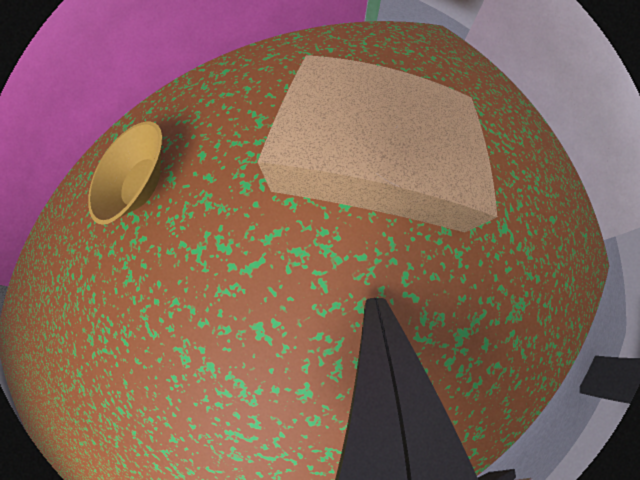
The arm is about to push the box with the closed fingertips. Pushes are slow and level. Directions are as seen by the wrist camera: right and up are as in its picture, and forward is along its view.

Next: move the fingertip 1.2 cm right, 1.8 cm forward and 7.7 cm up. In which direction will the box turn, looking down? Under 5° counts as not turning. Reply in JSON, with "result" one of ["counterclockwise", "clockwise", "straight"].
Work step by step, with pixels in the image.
The push goes from (374, 300) to (384, 179).
In the image, it goes mostly up.
The center of mass is at (388, 129). Projected to the push's height, it's at (384, 139).
The push's line passes through the center of mass.
Pushing up, through the center of mass, slides it with almost no turn.
Answer: {"result": "straight"}
